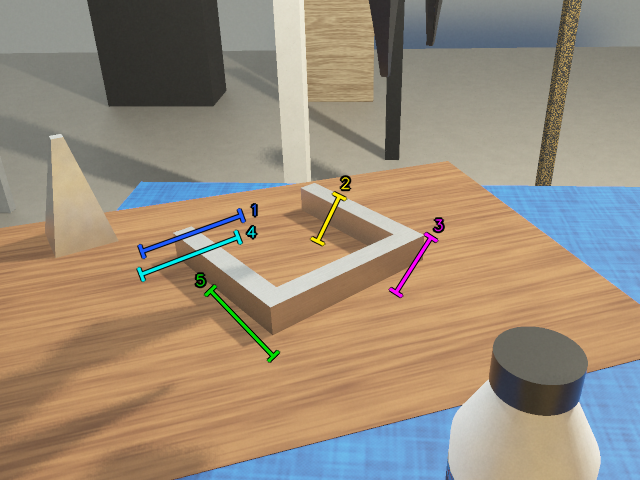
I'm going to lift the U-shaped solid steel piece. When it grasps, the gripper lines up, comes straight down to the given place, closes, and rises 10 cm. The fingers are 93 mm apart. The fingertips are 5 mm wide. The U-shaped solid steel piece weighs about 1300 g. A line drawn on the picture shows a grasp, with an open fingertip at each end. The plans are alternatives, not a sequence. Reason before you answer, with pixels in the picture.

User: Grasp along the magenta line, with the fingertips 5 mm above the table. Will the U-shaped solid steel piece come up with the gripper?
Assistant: Open fingertips: [395, 292] and [431, 237]
Way in: clear.
The fingers overlap it by 19 mm from their tips.
They meet a corner or a slope.
That's too steep for friction to hold.
Answer: No.

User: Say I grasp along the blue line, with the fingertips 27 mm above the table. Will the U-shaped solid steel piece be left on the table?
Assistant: Open fingertips: [141, 251] and [241, 215]
Way in: clear.
Between the pads: nothing. They close 3 mm short of it.
Answer: Yes
